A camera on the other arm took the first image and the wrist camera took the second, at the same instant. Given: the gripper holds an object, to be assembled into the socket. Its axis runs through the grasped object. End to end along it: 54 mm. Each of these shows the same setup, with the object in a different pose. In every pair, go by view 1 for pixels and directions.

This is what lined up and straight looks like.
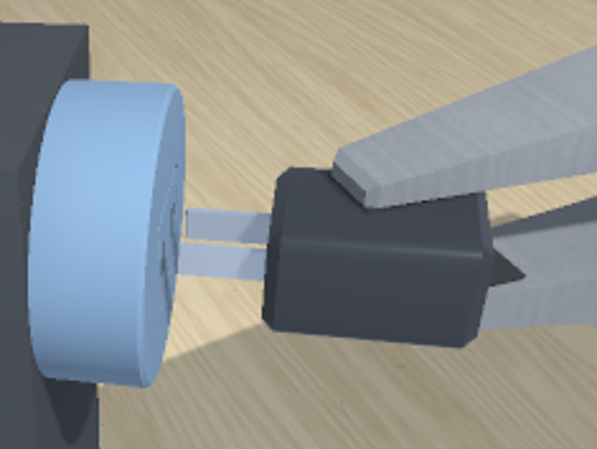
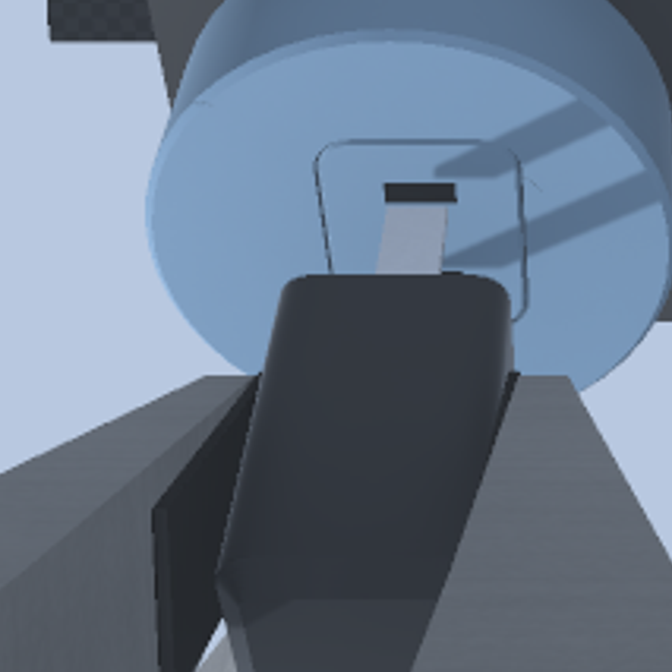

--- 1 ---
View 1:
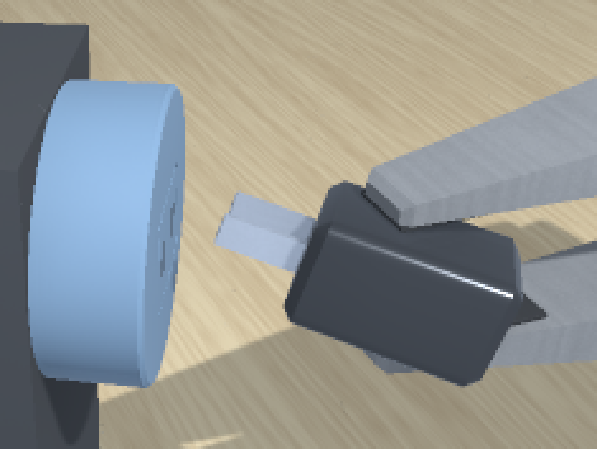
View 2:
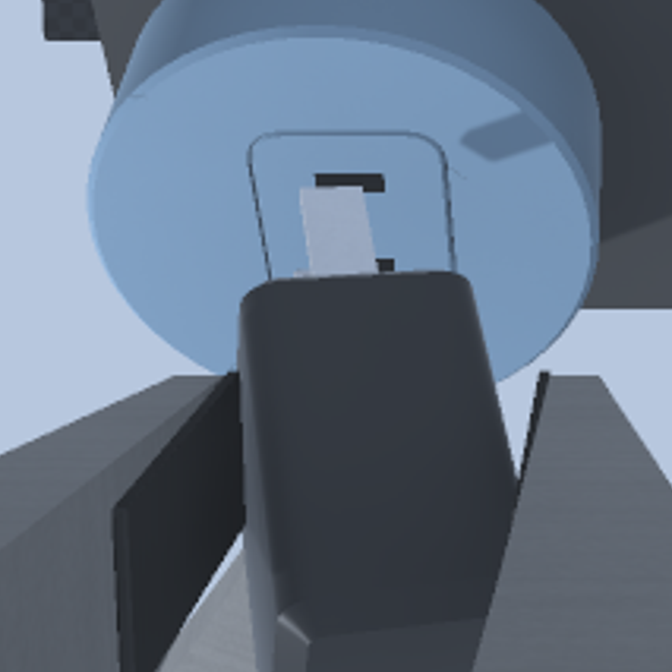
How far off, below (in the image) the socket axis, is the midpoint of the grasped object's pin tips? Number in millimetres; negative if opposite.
-5.2
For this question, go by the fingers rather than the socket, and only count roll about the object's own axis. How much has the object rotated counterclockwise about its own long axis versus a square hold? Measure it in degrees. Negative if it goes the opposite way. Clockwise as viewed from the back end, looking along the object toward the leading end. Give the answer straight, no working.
-11
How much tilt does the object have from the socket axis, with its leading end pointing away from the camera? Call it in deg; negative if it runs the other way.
-1
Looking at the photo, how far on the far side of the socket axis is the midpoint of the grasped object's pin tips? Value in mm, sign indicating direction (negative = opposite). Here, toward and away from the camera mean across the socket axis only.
6.2
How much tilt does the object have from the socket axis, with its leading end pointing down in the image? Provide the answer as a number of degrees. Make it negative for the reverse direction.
-16
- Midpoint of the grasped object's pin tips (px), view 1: (225, 216)
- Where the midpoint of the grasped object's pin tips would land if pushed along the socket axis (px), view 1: (173, 213)
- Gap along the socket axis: 10.1 mm

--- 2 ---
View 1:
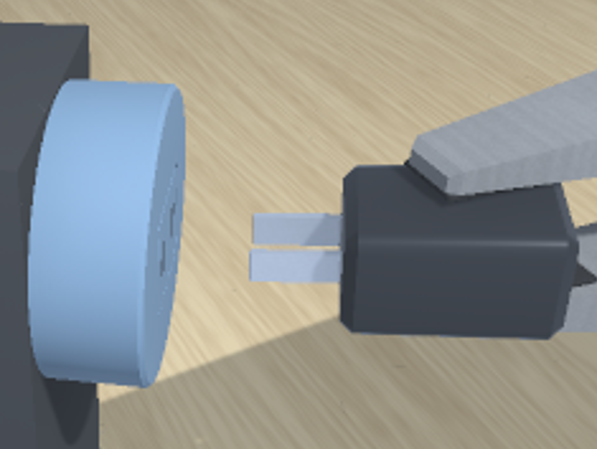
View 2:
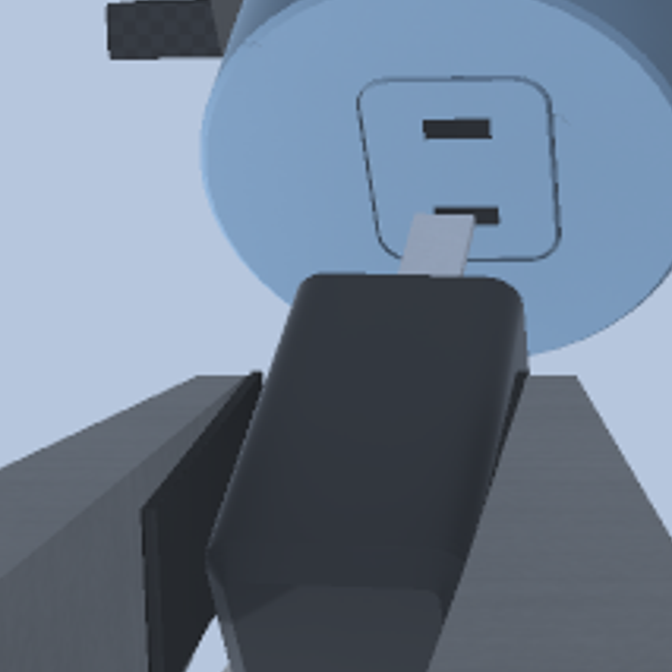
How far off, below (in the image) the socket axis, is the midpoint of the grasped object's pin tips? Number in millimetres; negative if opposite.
0.2
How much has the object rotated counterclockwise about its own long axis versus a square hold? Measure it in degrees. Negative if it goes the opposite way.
2
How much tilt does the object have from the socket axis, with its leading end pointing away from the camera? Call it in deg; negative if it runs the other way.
0
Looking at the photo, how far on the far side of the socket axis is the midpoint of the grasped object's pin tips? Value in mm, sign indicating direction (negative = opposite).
0.2
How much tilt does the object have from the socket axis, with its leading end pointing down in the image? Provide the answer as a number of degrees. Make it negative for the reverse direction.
4
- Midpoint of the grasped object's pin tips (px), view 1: (250, 246)
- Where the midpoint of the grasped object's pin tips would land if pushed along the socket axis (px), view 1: (167, 240)
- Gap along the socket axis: 15.8 mm

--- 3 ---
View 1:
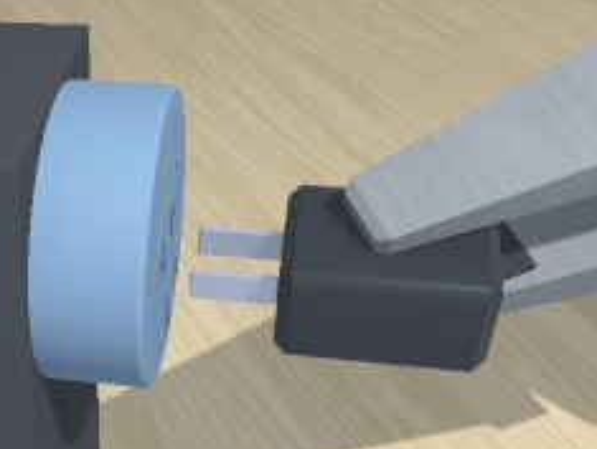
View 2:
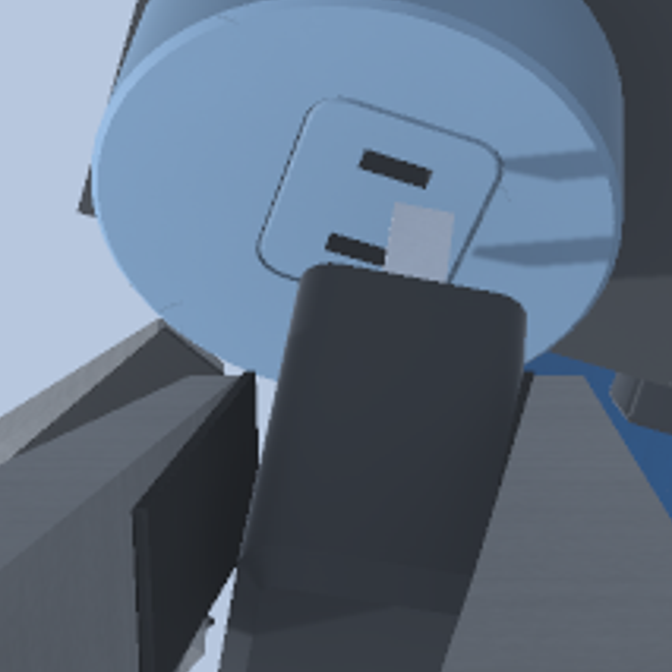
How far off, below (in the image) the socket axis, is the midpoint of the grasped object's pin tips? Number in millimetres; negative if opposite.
3.8
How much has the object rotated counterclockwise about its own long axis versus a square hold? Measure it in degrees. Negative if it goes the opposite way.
-15
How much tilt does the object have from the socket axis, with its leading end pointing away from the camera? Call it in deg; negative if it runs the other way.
0
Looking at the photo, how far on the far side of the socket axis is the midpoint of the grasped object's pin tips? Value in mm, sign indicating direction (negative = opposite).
2.6
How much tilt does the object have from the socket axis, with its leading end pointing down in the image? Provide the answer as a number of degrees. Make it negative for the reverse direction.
0
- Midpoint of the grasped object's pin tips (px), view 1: (193, 261)
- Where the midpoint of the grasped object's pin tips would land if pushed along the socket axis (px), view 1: (167, 258)
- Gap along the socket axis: 5.2 mm
